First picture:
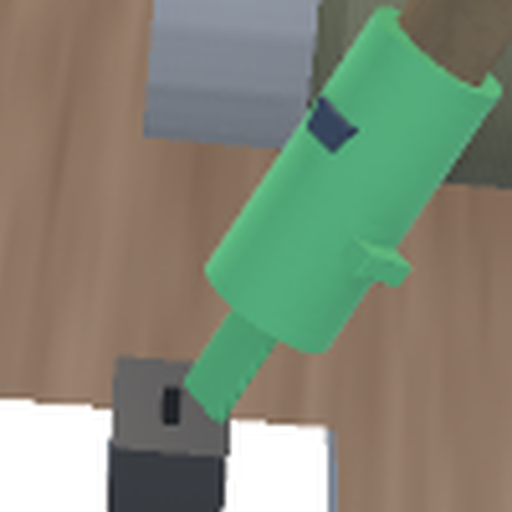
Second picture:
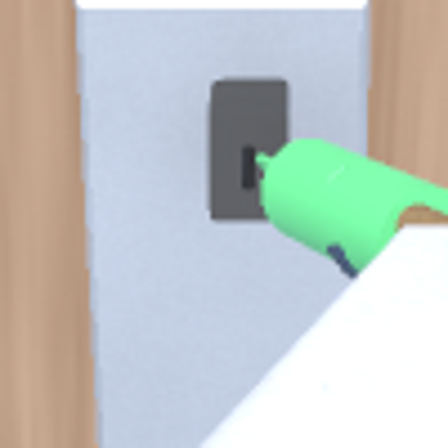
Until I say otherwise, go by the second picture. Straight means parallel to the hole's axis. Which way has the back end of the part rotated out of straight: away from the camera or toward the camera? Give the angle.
Toward the camera, 12°

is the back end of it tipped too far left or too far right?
right

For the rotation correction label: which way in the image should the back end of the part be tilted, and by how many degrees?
Left, 27°

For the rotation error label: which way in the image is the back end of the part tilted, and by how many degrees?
Right, 27°

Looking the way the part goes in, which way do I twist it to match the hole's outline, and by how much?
Clockwise, 34°

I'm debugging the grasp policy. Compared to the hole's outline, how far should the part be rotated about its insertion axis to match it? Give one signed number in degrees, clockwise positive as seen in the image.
34°

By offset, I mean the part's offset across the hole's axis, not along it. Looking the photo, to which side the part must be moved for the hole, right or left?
Left
